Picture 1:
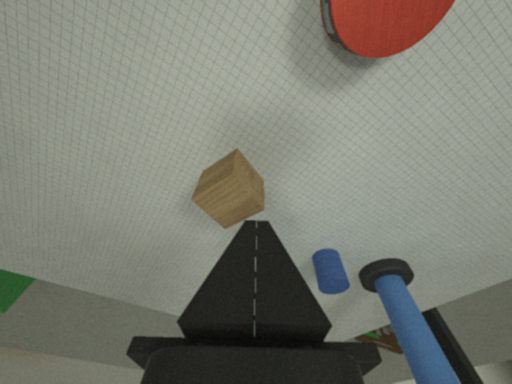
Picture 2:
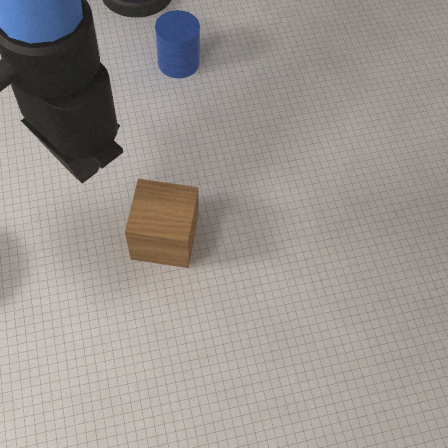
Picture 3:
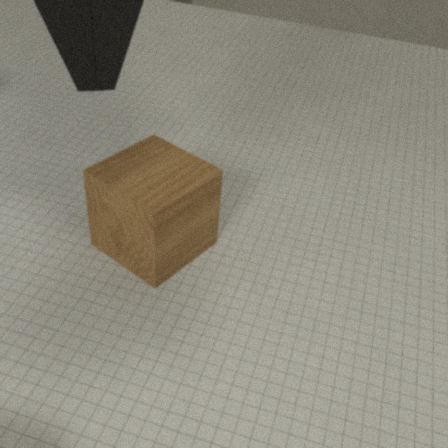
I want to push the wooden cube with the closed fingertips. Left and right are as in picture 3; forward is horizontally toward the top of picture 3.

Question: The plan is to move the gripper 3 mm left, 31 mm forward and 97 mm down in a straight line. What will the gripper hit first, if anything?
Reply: The wooden cube
